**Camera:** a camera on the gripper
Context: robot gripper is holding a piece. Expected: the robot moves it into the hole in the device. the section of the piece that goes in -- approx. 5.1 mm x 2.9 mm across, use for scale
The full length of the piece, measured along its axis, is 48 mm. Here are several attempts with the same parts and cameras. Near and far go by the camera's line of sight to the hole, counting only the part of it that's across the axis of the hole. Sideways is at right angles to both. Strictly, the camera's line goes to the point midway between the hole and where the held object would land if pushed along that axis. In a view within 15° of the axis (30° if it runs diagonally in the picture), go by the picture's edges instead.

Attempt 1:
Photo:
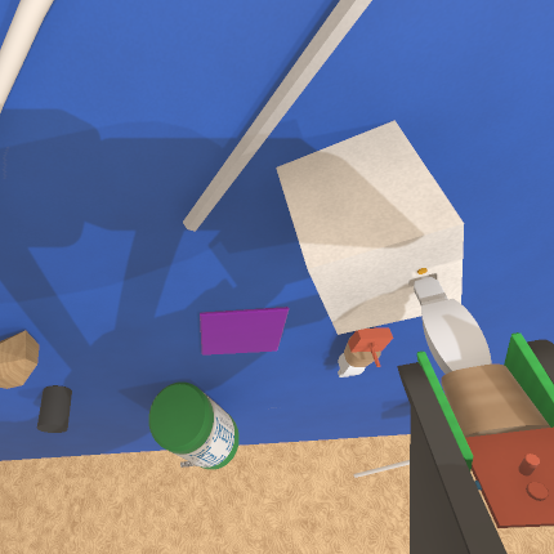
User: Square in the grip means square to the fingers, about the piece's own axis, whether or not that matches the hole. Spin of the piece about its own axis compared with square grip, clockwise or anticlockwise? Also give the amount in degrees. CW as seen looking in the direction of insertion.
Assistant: 0 deg
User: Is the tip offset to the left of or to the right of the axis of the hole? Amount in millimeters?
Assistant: 0.0 mm
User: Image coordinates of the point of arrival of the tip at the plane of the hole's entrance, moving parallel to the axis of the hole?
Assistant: [422, 280]
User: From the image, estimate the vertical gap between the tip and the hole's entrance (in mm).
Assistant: 0.2 mm

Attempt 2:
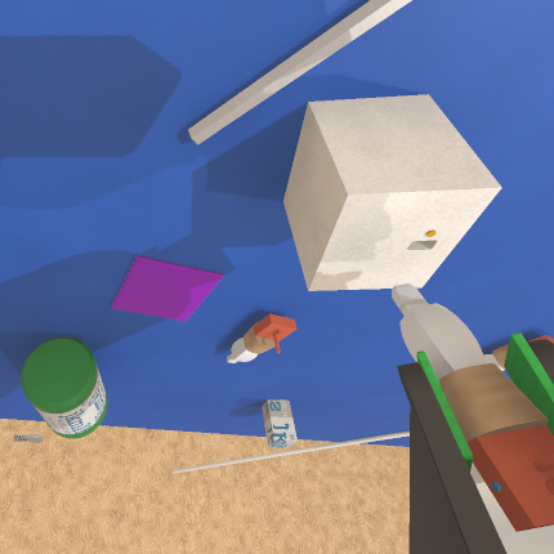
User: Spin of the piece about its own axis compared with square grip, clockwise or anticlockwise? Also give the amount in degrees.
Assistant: Clockwise, 26 deg
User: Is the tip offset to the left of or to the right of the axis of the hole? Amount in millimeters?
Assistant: Left, 8.0 mm
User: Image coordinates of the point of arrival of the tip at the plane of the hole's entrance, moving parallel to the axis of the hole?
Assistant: [388, 260]
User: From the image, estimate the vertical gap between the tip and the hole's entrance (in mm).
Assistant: 8.0 mm

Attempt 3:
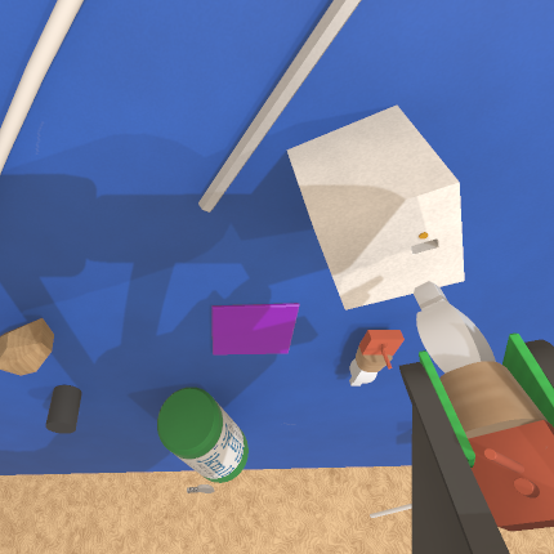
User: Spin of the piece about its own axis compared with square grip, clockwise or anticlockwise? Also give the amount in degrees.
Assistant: Anticlockwise, 24 deg
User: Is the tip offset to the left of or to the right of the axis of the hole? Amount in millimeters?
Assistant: Left, 4.3 mm
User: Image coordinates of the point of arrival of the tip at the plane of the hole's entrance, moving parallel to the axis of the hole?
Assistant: [407, 255]
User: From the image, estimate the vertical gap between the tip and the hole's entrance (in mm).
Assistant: 10.0 mm

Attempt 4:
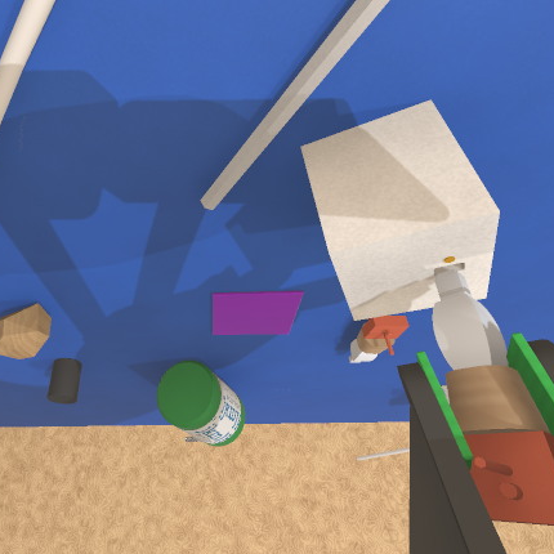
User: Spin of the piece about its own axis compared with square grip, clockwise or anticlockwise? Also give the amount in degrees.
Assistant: Anticlockwise, 26 deg
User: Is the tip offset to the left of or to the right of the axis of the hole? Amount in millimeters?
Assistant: Left, 0.6 mm
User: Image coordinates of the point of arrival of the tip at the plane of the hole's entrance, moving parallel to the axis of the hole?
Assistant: [447, 272]
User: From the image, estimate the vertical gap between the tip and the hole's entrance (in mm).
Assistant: 0.3 mm

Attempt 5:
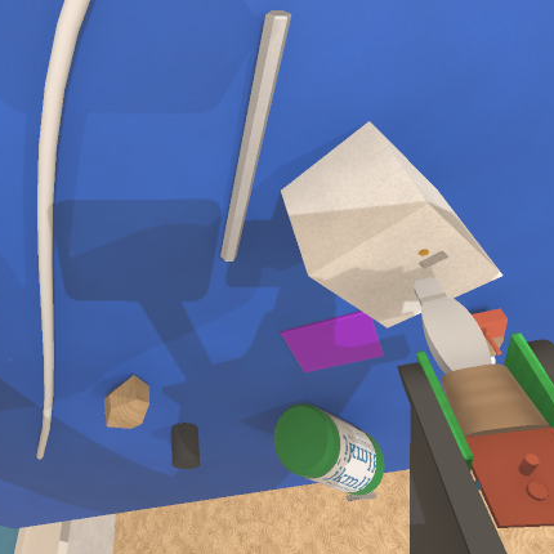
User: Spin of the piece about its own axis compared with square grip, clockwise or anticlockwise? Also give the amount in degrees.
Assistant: 0 deg
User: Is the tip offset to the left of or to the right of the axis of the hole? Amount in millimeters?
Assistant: Left, 4.1 mm
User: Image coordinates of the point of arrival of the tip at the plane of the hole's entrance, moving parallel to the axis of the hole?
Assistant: [413, 264]
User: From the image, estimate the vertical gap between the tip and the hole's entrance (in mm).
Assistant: 5.4 mm
